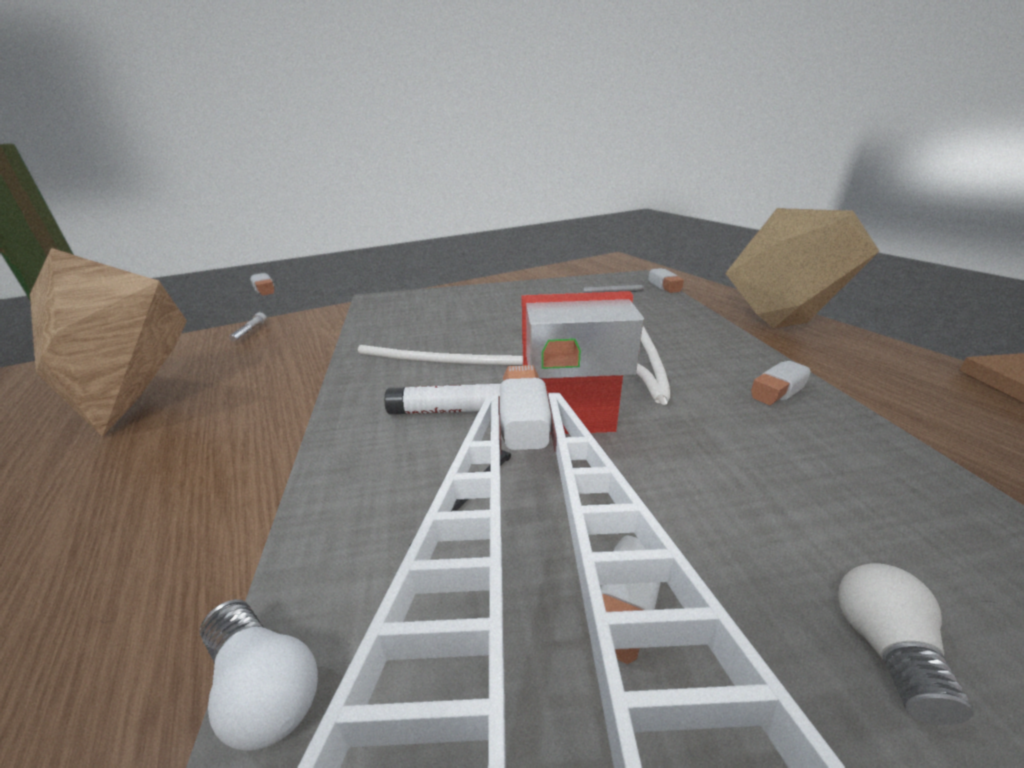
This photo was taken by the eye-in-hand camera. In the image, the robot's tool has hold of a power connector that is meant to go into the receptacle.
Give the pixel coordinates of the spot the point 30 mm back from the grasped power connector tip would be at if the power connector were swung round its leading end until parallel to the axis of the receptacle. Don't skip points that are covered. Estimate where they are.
(525, 420)
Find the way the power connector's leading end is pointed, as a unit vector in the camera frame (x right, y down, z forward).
[-0.03, -0.53, 0.85]
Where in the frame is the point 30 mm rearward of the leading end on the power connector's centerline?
(525, 421)
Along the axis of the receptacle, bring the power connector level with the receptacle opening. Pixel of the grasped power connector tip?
(519, 369)
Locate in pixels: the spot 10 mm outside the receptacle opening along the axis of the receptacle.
(564, 365)
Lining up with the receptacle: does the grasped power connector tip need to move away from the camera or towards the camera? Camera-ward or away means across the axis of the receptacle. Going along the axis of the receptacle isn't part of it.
Towards
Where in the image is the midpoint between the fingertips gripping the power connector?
(523, 402)
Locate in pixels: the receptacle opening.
(561, 353)
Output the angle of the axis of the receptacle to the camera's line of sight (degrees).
28 degrees
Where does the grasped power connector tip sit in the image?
(520, 377)
